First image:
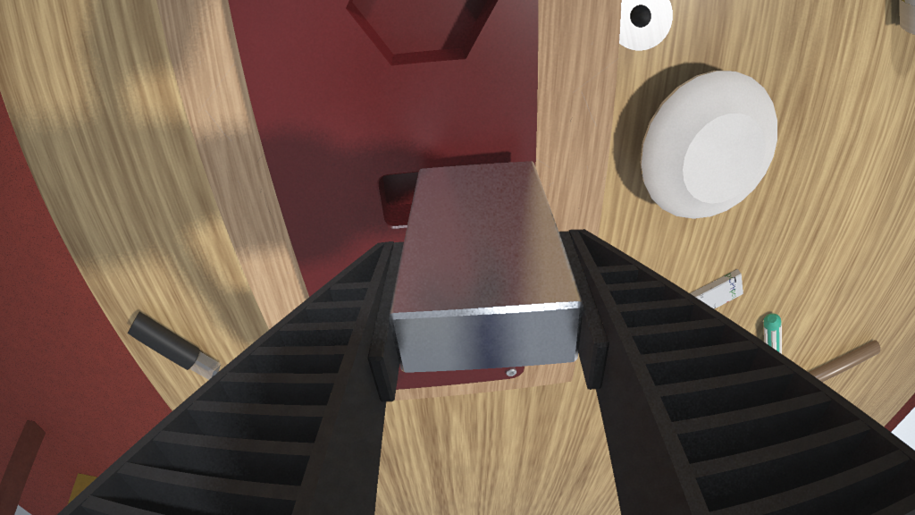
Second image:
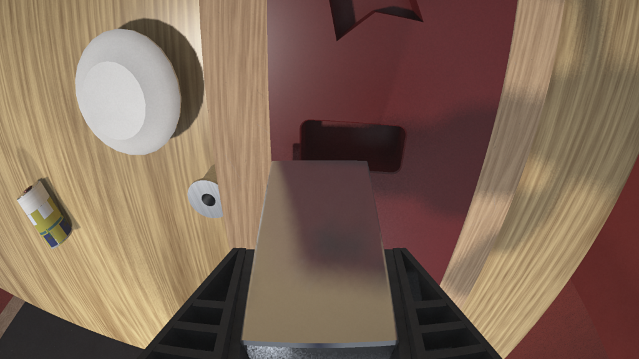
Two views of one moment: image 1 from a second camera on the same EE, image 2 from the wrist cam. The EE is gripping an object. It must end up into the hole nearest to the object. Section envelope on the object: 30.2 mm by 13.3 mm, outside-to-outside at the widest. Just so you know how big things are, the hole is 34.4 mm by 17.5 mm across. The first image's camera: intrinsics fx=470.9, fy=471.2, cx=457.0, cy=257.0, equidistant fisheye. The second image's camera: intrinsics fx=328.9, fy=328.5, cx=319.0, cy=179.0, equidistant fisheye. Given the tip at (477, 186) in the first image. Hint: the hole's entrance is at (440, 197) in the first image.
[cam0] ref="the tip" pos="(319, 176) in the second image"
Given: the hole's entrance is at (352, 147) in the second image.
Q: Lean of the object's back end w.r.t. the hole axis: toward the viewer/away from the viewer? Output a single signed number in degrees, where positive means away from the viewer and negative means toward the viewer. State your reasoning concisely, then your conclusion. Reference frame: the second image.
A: If it were straight, the object would be seen about 32° from end-on
It's seen about 38° from end-on
Its back end leans 38 - 32 = 6° away from the viewer, so its tip points toward the viewer
Answer: 6

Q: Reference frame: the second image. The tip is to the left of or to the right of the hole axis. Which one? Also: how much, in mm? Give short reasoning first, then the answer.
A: Tip at (319, 176), hole at (352, 147)
Gap along the axis ≈ 7.9 mm
Pushed straight in, it lands at (321, 164)
Its miss has a component of 29.8 px to the left
Scale that way ≈ 2.96 px/mm
Offset = 29.8 / 2.96 = 10.1 mm
Answer: 10.1 mm left

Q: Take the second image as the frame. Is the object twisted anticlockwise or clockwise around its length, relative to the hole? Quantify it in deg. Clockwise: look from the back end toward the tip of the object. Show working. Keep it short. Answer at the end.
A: Across its tip, its midline runs from (275, 176) to (363, 176)
Matched to the hole, that would run from (275, 175) to (363, 177)
So it's rolled about 1° anticlockwise
Answer: 1° anticlockwise

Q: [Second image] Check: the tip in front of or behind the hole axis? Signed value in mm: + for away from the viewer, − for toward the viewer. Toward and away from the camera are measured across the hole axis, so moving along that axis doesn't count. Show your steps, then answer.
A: The second image: tip at (319, 176), hole at (352, 147)
The first image: tip at (477, 186), hole at (440, 197)
Let g be the gap along the axis, d the offset away from the second image's camera, and s the offset to the right in the second image
s ≈ -10.1 mm
In the second image it looks 9.0 mm out along the axis: 0.44 g + 0.89 d + 0.09 s = 9.0
In the first image it looks -2.0 mm out along the axis: 0.52 g - 0.85 d - 0.02 s = -2.0
Solving: g = 7.7 mm, d = 7.3 mm
Answer: 7.3

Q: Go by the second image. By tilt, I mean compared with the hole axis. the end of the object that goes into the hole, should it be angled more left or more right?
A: right
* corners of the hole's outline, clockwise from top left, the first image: (376, 177), (499, 165), (499, 217), (385, 228)
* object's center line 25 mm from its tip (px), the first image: (481, 233)
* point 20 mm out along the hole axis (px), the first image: (444, 238)
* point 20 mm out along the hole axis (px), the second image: (352, 179)
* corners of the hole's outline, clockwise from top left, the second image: (301, 120), (407, 127), (399, 173), (301, 167)
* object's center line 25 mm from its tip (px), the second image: (319, 233)
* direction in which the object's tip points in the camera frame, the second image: [0.00, -0.62, 0.79]
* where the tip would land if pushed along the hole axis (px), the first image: (474, 172)

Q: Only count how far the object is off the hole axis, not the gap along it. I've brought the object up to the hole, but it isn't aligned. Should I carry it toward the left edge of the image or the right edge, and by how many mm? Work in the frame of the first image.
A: The left edge, 10.7 mm

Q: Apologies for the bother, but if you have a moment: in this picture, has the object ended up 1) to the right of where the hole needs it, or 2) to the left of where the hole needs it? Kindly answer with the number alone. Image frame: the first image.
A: 1

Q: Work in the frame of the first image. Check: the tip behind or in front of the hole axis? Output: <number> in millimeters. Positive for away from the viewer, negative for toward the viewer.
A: -6.3

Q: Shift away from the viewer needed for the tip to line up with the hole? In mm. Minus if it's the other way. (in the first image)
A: 6.3
